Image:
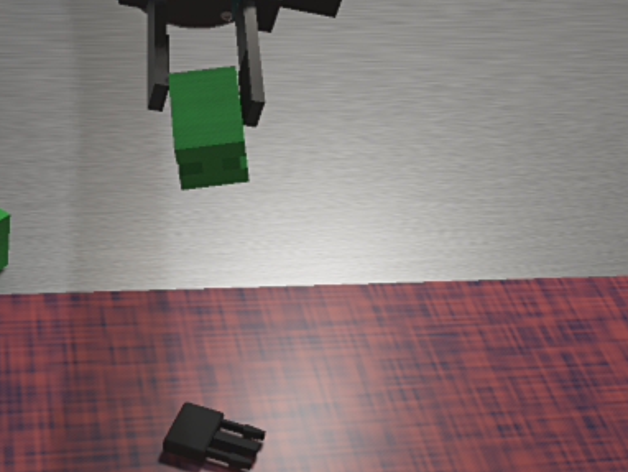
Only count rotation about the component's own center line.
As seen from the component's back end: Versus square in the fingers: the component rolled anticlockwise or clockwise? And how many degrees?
Clockwise, 19.4 deg

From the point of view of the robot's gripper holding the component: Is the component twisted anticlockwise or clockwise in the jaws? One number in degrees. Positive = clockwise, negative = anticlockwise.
19.4

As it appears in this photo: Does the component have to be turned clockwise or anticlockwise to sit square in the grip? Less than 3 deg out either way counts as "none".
Clockwise

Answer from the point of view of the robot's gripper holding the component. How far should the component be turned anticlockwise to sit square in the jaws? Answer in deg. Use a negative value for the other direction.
19.4
